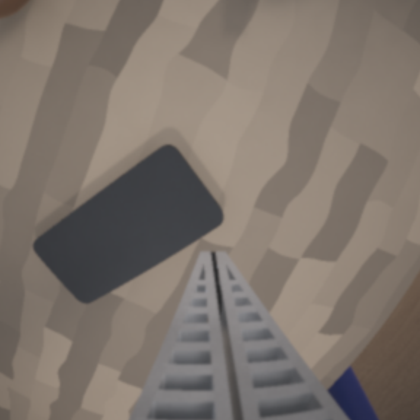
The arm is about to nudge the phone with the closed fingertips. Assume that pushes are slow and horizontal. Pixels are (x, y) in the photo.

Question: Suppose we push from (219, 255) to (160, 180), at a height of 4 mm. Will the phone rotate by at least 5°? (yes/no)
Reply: yes
